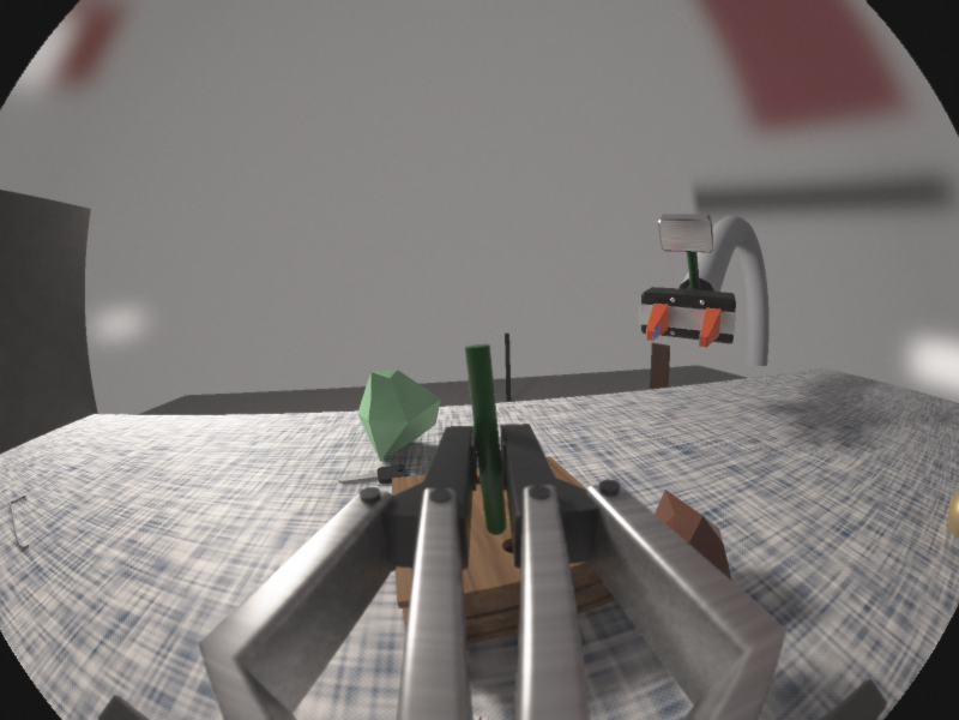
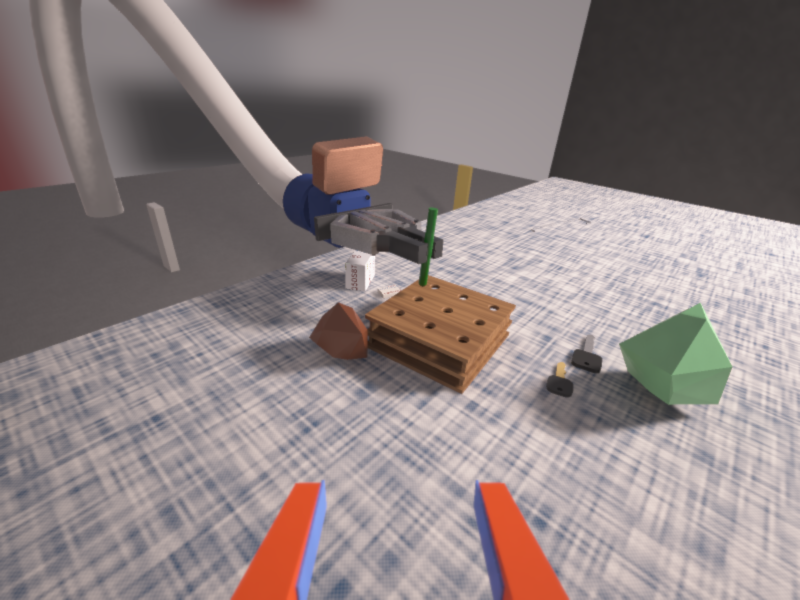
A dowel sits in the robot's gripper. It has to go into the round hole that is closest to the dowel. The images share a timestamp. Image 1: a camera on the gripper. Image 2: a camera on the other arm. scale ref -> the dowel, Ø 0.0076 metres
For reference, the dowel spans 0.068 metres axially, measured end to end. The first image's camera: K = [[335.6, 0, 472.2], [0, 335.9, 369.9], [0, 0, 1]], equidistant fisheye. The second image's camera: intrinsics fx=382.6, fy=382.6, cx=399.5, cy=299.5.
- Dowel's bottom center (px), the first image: (496, 532)
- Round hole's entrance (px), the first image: (514, 545)
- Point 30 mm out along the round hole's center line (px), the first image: (515, 479)
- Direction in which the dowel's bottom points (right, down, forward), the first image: [0.11, 0.98, 0.17]
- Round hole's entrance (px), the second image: (418, 298)
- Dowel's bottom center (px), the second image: (422, 286)
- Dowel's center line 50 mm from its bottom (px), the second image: (430, 230)
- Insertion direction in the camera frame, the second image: [-0.05, 0.86, 0.51]
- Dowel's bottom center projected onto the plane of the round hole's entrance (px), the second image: (421, 295)
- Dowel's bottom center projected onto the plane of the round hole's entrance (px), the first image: (497, 550)
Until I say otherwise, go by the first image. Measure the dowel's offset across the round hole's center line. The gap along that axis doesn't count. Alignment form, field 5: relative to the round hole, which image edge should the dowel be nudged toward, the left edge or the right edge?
Right edge
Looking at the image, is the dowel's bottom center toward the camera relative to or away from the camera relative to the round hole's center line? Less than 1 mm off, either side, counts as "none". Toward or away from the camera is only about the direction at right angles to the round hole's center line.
Toward
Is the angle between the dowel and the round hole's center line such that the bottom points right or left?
Right
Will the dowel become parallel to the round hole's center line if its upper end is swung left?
No
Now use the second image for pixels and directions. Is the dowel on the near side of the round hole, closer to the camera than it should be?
No
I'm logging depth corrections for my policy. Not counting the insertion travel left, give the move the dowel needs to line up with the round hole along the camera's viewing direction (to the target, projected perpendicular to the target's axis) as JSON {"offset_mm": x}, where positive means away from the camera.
{"offset_mm": -7}
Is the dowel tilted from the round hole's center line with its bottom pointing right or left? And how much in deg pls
Left, 3°
